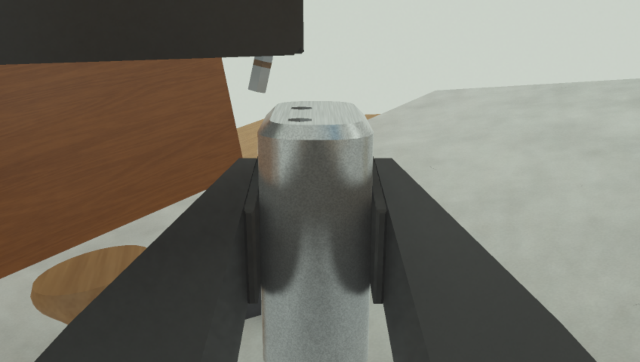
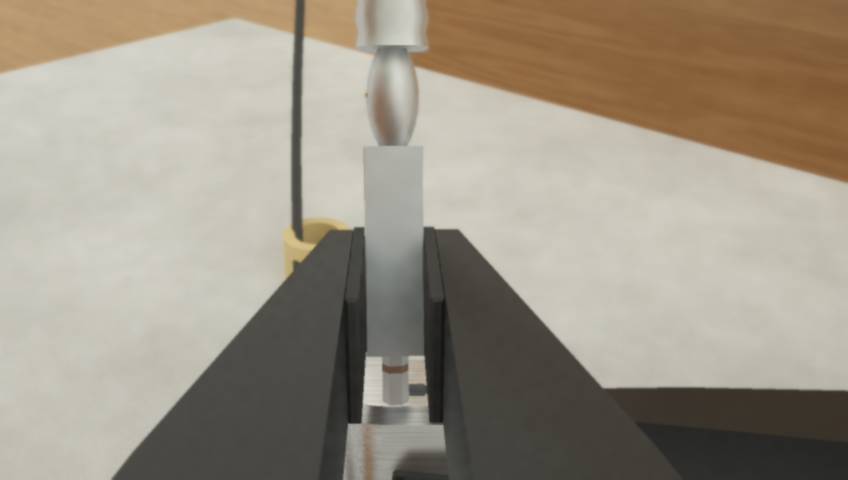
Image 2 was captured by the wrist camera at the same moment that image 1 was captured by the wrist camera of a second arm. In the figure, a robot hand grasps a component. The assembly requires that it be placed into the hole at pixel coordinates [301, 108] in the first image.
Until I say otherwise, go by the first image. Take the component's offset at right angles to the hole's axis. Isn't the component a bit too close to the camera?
No
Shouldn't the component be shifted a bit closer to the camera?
Yes
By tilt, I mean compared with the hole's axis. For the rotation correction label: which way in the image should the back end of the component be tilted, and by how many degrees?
Left, 13.0°
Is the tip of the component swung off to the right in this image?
No.
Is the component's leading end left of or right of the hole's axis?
Left
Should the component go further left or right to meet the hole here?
right
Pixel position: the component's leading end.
(256,90)
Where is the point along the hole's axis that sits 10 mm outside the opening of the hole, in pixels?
(301,55)
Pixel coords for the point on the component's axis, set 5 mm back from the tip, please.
(262,65)
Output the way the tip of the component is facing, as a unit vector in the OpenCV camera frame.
[-0.23, 0.95, 0.23]
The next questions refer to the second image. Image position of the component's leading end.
(395,401)
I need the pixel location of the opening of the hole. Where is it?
(416,389)
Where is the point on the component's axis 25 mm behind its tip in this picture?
(394,239)
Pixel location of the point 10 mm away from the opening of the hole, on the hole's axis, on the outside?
(416,334)
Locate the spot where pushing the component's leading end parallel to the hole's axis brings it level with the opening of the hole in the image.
(395,418)
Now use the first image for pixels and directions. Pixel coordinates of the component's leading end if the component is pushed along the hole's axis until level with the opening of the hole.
(257,105)
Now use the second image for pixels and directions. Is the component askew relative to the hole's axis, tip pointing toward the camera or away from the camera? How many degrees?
13.0° toward
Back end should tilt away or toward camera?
toward
